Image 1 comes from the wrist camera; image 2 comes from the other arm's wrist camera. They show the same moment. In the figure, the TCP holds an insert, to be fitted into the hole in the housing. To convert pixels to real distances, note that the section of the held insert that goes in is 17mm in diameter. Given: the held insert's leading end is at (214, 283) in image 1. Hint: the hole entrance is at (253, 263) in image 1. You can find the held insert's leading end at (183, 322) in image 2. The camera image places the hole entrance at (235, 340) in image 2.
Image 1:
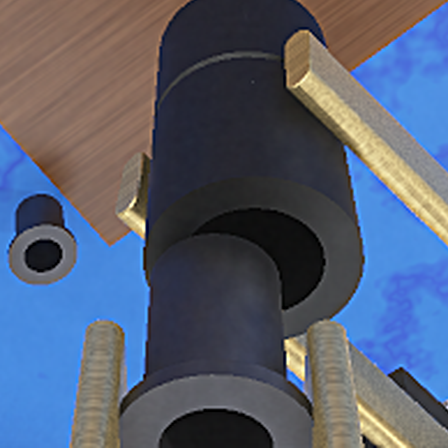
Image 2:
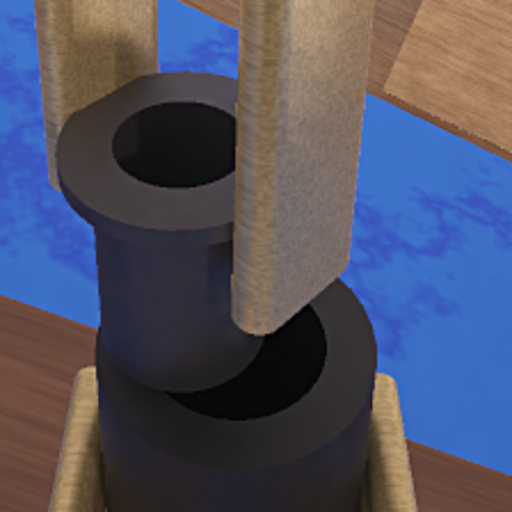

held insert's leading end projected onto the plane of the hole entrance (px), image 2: (183, 328)
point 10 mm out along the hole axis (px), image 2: (237, 269)
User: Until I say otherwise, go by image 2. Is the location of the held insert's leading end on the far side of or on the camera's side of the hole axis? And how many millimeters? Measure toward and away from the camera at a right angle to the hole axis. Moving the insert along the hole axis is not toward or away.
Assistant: far side, 2 mm
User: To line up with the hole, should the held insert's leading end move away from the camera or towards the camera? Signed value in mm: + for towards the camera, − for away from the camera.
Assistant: +2
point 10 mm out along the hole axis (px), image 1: (256, 325)
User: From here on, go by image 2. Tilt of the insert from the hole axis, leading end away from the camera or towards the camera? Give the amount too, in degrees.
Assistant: 0.0°
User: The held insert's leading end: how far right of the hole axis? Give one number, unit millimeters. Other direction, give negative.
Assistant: -5
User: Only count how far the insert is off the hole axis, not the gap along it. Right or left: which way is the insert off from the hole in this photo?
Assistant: It's off to the left.
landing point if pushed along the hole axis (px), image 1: (214, 278)
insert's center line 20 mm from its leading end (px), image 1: (215, 419)
